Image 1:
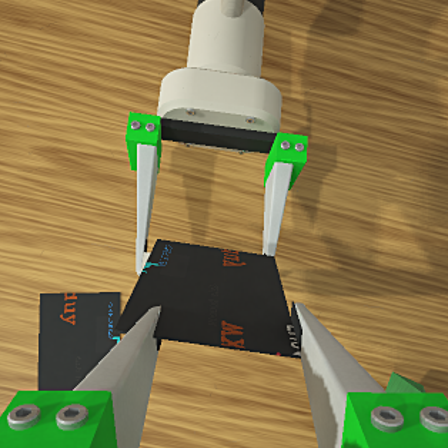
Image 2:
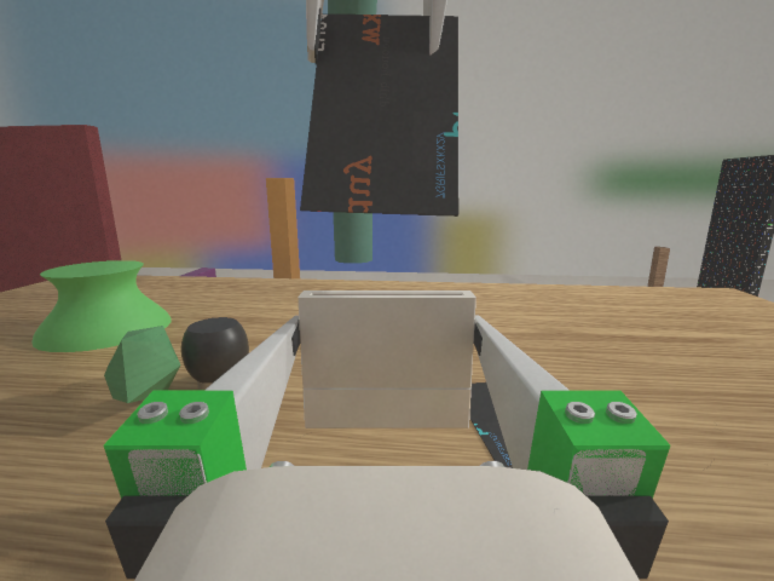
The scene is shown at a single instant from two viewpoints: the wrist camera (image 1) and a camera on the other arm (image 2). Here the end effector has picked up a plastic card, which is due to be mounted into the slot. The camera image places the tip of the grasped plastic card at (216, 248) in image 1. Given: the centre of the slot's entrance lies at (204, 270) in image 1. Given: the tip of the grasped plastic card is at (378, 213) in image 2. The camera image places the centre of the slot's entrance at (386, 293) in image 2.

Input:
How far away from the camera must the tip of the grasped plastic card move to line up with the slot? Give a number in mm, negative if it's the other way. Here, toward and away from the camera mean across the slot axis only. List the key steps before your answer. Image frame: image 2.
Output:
Leading end at (378, 213), slot at (386, 293)
Gap along the axis ≈ 29.8 mm
Pushed straight in, it lands at (379, 298)
Its miss has a component of 4.5 px towards the camera
Scale that way ≈ 0.67 px/mm
Offset = 4.5 / 0.67 = 6.7 mm
So: +6.7

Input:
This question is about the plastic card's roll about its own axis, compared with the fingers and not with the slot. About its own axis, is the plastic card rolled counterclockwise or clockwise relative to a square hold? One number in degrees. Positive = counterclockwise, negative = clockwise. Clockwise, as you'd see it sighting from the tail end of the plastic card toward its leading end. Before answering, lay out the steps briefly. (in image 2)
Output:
Across its leading end, its midline runs from (304, 210) to (454, 216)
Square in the fingers, that would run from (302, 205) to (451, 221)
So it's rolled about 9° clockwise
So: -9

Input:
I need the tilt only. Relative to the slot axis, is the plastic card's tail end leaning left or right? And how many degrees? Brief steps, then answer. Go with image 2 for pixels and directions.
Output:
Leading end at (378, 213)
50 mm back along its center line: (385, 91)
If it were straight, that would be at (378, 49)
The difference has a component of 7.4 px right
At about 2.92 px/mm, that's 7.4 / 2.92 = 2.5 mm
Its tail end leans asin(2.5 / 50) = 3° that way, so its leading end points left
So: Right, 3 degrees

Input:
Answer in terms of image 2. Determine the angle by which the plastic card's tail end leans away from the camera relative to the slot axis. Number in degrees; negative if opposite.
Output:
+29
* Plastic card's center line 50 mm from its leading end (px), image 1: (212, 293)
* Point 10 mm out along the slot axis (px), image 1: (205, 267)
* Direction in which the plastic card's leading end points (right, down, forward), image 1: [0.02, -0.37, 0.93]
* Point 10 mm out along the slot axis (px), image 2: (386, 267)
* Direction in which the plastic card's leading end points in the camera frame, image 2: [-0.05, 0.96, -0.26]
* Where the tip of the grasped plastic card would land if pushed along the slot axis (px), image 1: (211, 257)

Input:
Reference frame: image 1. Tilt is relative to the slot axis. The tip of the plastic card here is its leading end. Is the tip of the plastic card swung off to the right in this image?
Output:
Yes.

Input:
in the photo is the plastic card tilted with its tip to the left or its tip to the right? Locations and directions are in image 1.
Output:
right
